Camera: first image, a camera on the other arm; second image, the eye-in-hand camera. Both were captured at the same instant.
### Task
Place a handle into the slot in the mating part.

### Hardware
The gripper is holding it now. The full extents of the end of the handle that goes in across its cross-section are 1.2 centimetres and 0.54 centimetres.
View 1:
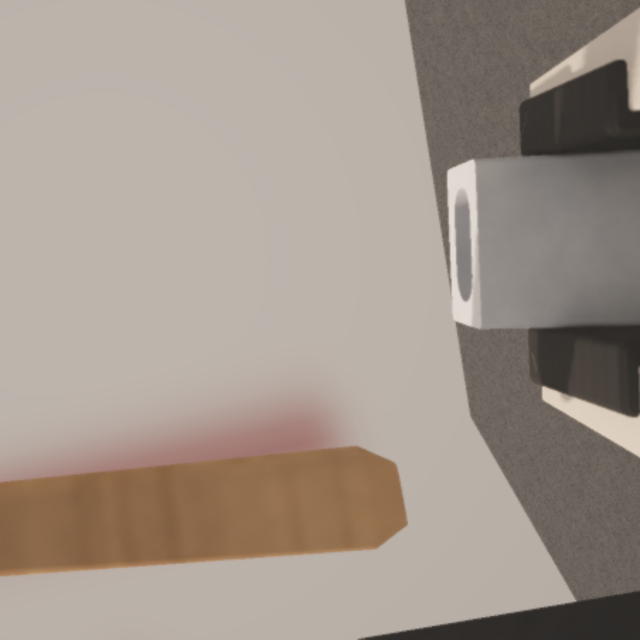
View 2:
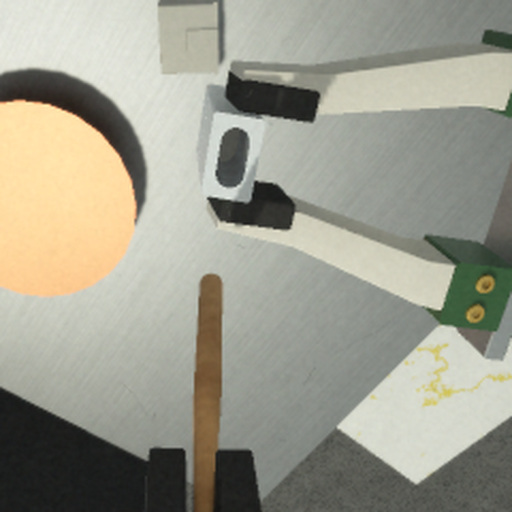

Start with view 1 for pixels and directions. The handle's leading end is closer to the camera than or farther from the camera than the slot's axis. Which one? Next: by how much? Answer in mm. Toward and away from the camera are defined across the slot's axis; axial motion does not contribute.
Farther, 4.7 mm
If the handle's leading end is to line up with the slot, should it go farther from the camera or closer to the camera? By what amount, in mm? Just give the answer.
Closer, 4.7 mm
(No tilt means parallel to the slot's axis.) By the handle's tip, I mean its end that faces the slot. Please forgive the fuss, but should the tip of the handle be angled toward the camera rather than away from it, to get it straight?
No
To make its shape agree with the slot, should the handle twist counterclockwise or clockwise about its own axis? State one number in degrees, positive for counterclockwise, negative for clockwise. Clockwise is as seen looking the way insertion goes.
-7.8
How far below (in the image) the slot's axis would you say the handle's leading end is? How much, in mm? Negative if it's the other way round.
28.8
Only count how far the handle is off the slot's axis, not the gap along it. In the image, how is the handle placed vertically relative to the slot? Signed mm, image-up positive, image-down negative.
-28.8 mm
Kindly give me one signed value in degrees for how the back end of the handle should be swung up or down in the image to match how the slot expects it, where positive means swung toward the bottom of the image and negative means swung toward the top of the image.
-6.8°
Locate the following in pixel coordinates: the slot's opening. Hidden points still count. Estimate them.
(463, 244)
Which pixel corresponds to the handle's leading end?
(401, 493)
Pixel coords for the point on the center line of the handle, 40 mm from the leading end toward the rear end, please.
(78, 521)
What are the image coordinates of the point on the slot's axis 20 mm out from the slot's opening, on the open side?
(286, 251)
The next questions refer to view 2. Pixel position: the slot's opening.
(232, 158)
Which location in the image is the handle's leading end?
(210, 290)
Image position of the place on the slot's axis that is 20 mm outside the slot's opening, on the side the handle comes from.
(237, 175)
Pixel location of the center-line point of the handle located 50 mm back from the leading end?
(207, 395)
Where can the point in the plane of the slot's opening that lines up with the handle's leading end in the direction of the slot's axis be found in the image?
(209, 280)
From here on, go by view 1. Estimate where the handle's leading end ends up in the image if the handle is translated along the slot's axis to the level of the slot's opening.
(472, 495)
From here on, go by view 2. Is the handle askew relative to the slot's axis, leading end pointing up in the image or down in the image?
Up
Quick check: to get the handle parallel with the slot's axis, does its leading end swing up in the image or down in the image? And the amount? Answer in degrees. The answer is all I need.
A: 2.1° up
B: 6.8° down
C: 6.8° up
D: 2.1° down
B
